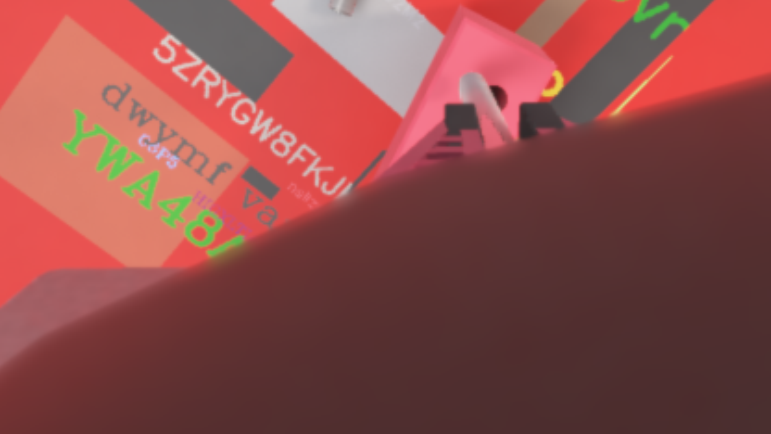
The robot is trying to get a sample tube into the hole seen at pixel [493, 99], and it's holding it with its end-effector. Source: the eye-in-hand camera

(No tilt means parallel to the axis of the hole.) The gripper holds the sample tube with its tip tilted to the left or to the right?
The tip is tilted to the left.

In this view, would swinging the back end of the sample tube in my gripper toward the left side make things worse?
No

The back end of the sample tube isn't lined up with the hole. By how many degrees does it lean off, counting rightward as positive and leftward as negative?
+2°

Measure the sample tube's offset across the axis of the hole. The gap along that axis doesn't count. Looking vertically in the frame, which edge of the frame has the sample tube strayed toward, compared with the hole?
The top edge

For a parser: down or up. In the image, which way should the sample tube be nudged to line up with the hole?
down

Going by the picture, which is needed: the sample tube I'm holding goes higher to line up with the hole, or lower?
lower

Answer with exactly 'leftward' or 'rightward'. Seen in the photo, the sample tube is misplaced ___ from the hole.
leftward

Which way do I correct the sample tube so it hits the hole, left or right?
right

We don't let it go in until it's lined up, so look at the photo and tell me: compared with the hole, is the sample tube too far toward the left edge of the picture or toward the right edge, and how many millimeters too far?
Toward the left edge, 6.9 mm
